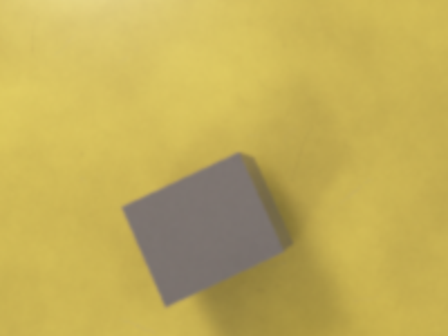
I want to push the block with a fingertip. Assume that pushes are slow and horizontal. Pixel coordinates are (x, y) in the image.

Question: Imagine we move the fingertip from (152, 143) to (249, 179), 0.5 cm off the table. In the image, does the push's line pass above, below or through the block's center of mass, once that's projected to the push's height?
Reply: Above it

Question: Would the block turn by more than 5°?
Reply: Yes.
